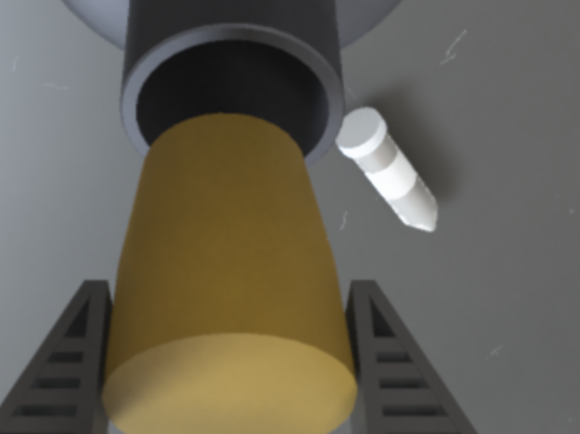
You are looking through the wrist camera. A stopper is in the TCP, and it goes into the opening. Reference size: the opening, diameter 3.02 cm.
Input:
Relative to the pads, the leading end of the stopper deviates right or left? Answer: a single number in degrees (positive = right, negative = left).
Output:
-1
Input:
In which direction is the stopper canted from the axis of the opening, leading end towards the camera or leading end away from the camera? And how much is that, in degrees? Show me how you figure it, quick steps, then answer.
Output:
If it were straight, the stopper would be seen about 48° from end-on
It's seen about 46° from end-on
Its back end leans 48 - 46 = 2° towards the camera, so its leading end points away from the camera
=> Away, 2 degrees
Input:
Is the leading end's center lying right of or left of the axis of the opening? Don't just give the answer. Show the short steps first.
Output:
Leading end at x=224, y=175, opening at x=232, y=117
Gap along the axis ≈ 11.5 mm
Pushed straight in, it lands at x=224, y=119
Its miss has a component of 8.2 px left
Scale that way ≈ 6.39 px/mm
Offset = 8.2 / 6.39 = 1.3 mm
=> Left
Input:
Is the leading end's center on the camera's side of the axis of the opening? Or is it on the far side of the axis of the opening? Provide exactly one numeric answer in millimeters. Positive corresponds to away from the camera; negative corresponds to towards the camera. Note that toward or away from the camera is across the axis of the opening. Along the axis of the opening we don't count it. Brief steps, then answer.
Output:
Leading end at x=224, y=175, opening at x=232, y=117
Gap along the axis ≈ 11.5 mm
Pushed straight in, it lands at x=224, y=119
Its miss has a component of 2.2 px away from the camera
Scale that way ≈ 4.67 px/mm
Offset = 2.2 / 4.67 = 0.5 mm
=> +0.5
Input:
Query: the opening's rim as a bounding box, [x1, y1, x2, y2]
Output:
[136, 39, 328, 181]
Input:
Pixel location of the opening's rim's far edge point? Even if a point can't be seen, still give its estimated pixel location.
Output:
x=232, y=181
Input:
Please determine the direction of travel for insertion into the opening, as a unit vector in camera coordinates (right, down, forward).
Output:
[0.00, -0.85, 0.53]
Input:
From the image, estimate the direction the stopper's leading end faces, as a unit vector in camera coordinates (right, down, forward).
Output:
[-0.02, -0.83, 0.56]
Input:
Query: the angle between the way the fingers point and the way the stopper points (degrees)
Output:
2 degrees
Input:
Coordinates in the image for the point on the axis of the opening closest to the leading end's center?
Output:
x=232, y=173
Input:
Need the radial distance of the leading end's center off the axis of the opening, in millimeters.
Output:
1.4 mm
